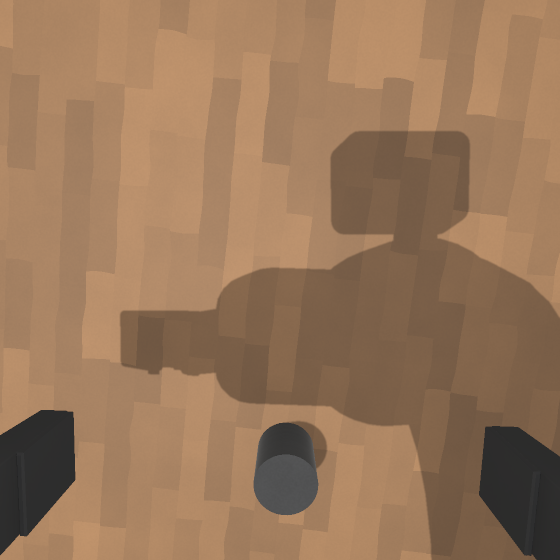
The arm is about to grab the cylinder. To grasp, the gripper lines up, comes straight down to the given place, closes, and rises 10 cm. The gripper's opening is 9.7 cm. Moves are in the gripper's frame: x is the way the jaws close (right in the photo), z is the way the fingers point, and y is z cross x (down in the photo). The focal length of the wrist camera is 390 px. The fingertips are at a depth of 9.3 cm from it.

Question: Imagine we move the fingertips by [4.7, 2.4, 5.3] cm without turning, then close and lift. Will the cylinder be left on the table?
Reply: Yes
